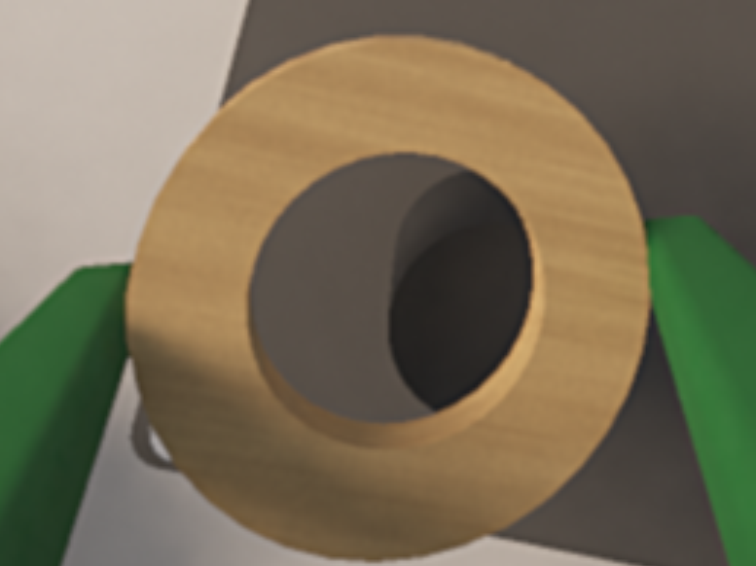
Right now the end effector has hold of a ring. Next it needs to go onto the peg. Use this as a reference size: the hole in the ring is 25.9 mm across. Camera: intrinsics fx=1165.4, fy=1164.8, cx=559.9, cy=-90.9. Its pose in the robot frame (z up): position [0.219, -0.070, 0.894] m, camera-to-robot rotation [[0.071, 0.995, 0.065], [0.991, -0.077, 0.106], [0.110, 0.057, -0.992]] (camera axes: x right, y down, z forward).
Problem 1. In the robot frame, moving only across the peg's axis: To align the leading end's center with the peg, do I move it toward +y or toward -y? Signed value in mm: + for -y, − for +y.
-9
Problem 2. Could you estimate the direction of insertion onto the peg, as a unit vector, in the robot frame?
[0.00, 0.00, -1.00]
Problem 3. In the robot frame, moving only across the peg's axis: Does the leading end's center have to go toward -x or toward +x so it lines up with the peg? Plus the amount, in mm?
9 mm +x
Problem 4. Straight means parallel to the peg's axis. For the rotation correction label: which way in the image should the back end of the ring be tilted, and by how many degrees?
Left, 5°
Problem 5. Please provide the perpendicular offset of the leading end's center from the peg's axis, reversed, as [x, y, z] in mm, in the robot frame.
[8.9, 8.7, 0.0]
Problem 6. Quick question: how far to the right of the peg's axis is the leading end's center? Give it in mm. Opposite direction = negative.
-9
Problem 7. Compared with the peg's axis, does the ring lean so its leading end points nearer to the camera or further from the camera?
further
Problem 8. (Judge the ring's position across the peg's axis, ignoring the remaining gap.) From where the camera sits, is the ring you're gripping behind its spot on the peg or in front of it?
In front
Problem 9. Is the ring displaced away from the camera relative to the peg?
No
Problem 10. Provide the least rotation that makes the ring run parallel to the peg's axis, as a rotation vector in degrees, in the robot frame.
[5, 4, 0]
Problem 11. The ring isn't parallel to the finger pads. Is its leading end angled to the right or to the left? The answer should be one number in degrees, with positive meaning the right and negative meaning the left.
-5
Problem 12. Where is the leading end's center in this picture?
(395, 281)
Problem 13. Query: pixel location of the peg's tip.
(492, 325)
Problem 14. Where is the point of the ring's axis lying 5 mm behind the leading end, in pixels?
(398, 298)
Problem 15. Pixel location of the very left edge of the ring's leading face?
(138, 305)
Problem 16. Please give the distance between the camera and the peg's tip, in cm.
12.5 cm
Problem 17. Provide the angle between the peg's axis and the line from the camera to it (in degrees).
23
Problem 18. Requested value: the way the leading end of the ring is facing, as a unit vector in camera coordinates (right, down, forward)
[-0.19, 0.02, 0.98]
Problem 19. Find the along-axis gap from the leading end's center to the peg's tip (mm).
9
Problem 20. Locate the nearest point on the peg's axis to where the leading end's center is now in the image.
(497, 364)
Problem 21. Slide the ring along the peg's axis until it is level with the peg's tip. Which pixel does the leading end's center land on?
(398, 248)
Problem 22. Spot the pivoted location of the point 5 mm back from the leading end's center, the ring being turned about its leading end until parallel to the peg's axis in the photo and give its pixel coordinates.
(394, 303)
